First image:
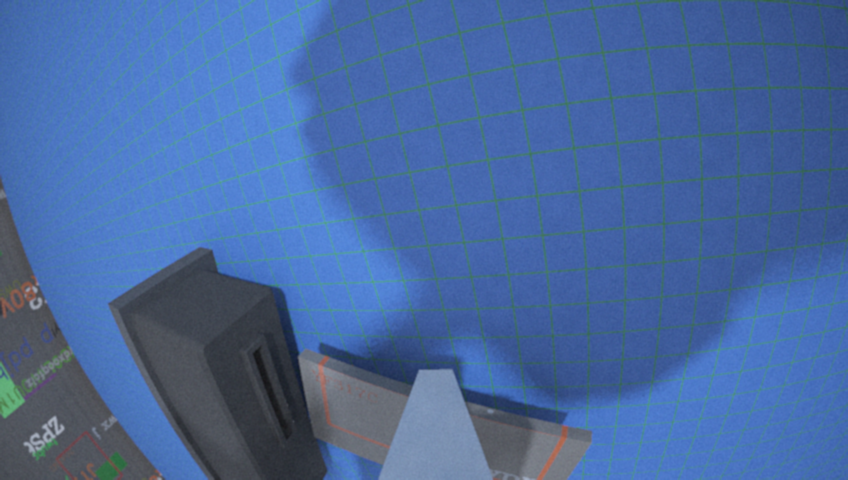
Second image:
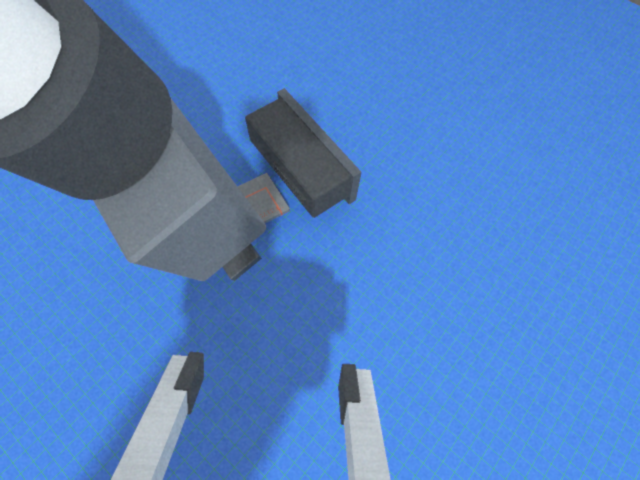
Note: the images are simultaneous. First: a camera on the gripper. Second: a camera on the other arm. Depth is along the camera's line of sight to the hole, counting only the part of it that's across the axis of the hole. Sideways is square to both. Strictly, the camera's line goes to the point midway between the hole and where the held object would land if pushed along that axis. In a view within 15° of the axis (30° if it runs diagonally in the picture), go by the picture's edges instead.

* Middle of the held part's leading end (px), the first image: (309, 397)
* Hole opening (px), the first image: (274, 397)
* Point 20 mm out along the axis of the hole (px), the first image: (335, 420)
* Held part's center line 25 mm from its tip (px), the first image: (390, 429)
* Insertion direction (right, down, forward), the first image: [-0.94, -0.12, 0.31]
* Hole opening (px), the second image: (288, 183)
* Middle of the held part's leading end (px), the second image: (278, 191)
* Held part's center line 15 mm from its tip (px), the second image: (260, 200)
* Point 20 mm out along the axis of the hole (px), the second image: (264, 197)
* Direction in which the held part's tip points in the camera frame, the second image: [0.86, -0.45, 0.23]
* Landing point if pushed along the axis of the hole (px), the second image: (287, 186)
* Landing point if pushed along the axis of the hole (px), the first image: (287, 389)
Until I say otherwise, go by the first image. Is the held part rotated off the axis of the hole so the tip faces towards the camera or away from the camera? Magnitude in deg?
5° towards
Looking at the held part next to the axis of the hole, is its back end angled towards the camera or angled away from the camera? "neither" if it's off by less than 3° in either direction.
Away
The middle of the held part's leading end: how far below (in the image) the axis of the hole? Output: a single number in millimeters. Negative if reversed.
-4
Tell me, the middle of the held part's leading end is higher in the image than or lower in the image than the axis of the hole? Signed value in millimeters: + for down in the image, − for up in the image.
-4
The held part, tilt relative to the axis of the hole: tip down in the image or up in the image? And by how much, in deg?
3° up
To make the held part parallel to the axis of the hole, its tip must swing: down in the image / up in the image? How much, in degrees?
3° down
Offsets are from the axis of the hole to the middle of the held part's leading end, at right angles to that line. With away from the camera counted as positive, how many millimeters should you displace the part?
-5 mm
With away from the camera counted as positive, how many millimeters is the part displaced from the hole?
5 mm
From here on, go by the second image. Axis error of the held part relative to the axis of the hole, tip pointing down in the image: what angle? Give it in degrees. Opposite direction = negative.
5
